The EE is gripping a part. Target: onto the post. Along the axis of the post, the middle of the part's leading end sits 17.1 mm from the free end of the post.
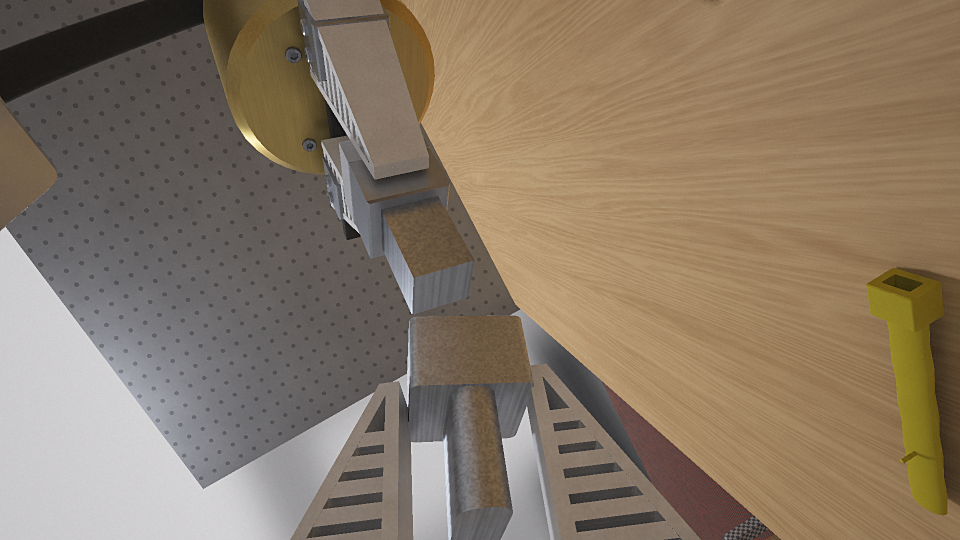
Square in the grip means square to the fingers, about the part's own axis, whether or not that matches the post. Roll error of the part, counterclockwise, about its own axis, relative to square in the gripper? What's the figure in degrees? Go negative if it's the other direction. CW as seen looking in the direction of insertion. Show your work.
Across its leading end, its midline runs from [407, 348] to [512, 346]
Square in the fingers, that would run from [408, 354] to [513, 341]
So it's rolled about 10° clockwise
Final answer: -10
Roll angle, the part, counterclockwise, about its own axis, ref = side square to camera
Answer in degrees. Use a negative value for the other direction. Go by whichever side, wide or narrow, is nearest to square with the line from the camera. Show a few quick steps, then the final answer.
Across its leading end, its midline runs from [407, 348] to [512, 346]
Square to the camera, that would run from [408, 353] to [513, 342]
So it's rolled about 9° clockwise
Final answer: -9
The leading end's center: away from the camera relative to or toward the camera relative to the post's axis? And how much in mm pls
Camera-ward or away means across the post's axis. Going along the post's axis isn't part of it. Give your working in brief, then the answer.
Leading end at [461, 347], post at [442, 288]
Gap along the axis ≈ 17.1 mm
Pushed straight on, it lands at [434, 293]
Its miss has a component of 0.6 px away from the camera
Scale that way ≈ 2.02 px/mm
Offset = 0.6 / 2.02 = 0.3 mm
Final answer: Away, 0.3 mm
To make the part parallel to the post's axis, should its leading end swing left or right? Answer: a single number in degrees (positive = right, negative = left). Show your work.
Leading end at [461, 347]
30 mm back along its center line: [473, 471]
If it were straight, that would be at [519, 464]
The difference has a component of 42.9 px left
At about 4.9 px/mm, that's 42.9 / 4.9 = 8.8 mm
Its back end leans asin(8.8 / 30) = 17° that way, so its leading end points right
Final answer: -17
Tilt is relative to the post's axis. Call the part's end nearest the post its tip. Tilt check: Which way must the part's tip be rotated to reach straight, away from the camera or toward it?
The tip must be rotated 12° toward the camera.
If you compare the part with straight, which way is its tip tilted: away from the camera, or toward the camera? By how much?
Away from the camera, 12 degrees
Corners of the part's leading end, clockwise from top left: [409, 315], [522, 314], [504, 374], [406, 377]
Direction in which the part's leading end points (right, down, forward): [-0.10, -0.73, 0.67]
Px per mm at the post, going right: 3.9
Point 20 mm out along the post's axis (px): [475, 352]
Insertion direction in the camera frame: [-0.42, -0.75, 0.51]
